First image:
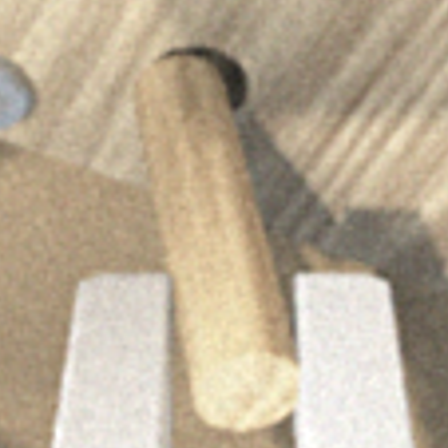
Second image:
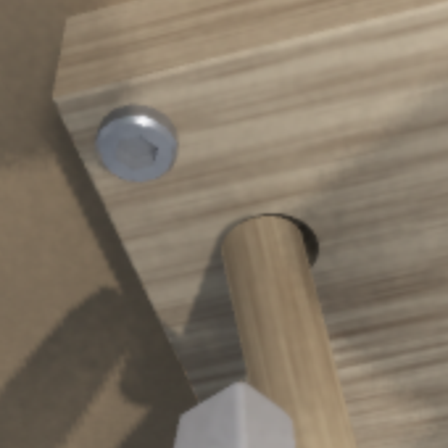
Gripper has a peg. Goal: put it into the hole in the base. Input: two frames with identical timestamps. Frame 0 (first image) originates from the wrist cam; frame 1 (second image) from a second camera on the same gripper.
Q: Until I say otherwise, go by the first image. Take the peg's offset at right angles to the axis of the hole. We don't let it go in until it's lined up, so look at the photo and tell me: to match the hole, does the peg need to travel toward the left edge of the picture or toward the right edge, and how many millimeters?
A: Toward the right edge, 1.5 mm

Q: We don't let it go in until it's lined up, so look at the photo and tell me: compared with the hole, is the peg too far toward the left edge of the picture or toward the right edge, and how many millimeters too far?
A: Toward the left edge, 1.5 mm

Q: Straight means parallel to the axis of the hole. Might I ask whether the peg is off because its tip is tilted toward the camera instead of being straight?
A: No

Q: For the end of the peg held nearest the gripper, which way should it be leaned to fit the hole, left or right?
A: left
